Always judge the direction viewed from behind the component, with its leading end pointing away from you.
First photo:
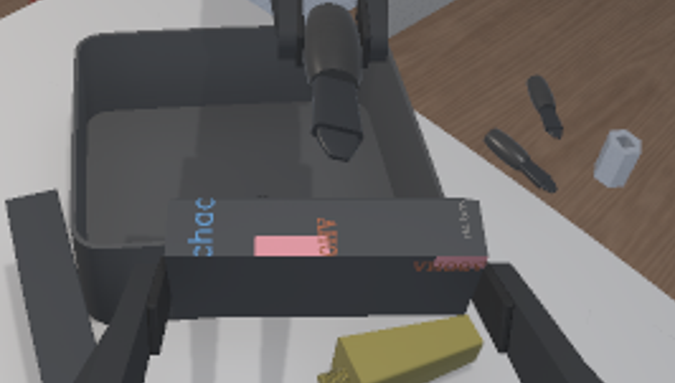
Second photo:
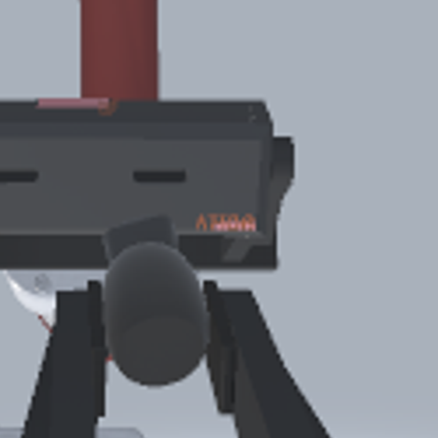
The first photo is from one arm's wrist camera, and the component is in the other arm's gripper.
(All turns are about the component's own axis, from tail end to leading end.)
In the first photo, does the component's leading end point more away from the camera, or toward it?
Toward
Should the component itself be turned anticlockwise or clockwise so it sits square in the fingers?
Clockwise
